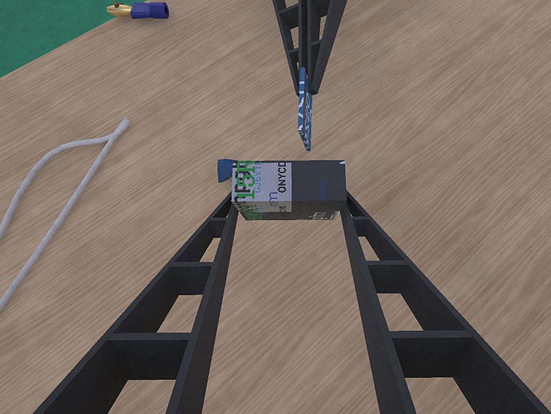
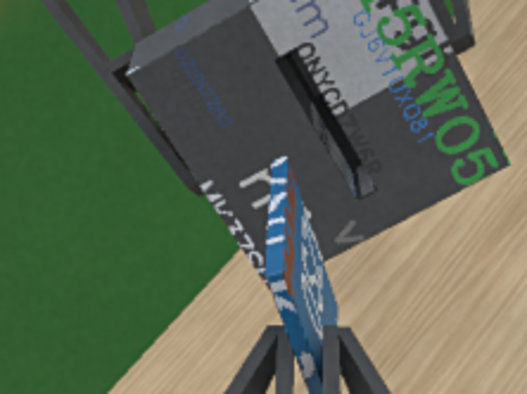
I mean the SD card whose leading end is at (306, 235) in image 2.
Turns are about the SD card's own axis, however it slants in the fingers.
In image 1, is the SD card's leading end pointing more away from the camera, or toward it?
toward
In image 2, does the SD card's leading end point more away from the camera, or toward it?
away
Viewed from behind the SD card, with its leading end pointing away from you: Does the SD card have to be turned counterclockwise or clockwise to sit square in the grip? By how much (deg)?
clockwise, 17°
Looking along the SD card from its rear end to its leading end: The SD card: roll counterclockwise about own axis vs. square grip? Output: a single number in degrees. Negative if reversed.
17
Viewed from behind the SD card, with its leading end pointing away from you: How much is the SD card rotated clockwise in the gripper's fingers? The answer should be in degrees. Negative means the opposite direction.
-17
